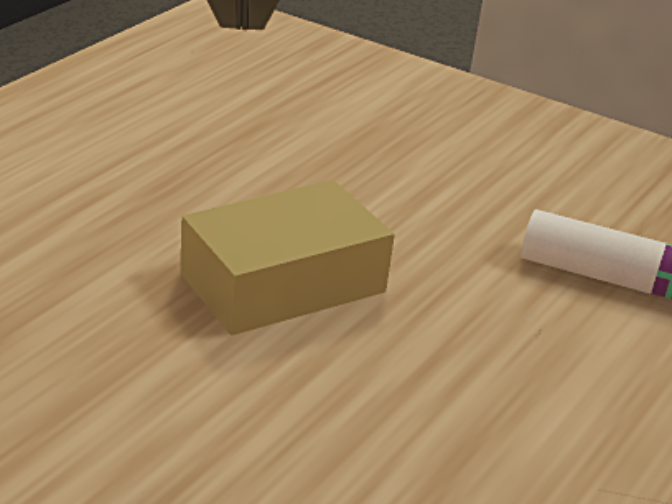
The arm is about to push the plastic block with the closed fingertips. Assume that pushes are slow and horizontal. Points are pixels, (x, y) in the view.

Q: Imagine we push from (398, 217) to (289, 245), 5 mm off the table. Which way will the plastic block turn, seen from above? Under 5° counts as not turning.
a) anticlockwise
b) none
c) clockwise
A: a
